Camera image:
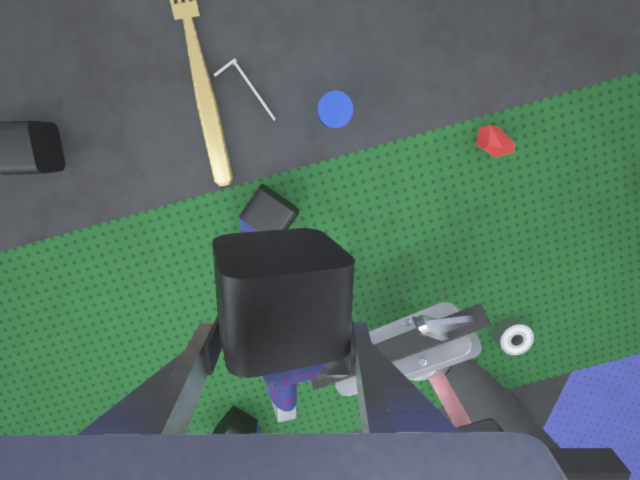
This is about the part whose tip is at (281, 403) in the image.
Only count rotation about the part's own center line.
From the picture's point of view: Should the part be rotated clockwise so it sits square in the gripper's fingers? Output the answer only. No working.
yes

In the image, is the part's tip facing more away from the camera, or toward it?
away
